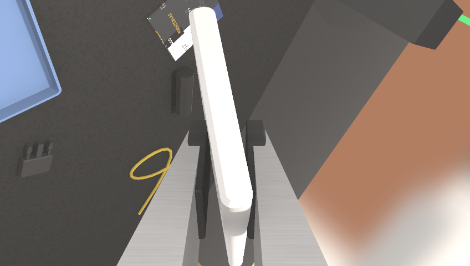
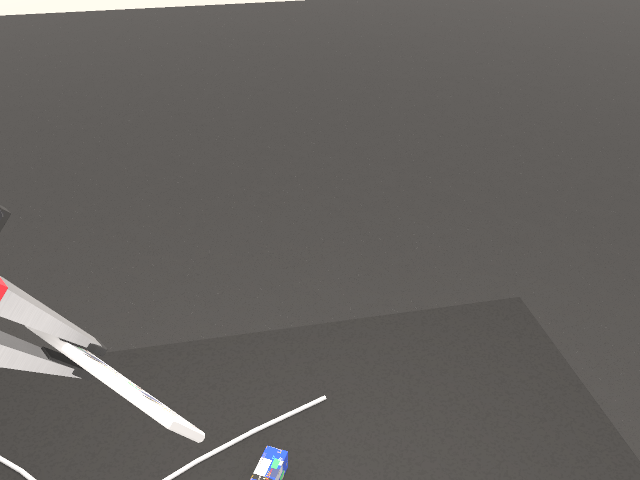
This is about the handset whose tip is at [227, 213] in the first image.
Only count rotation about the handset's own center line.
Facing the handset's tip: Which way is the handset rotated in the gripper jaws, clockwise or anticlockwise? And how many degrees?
clockwise, 10 deg
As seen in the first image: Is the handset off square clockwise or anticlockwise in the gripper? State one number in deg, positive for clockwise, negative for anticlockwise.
-10
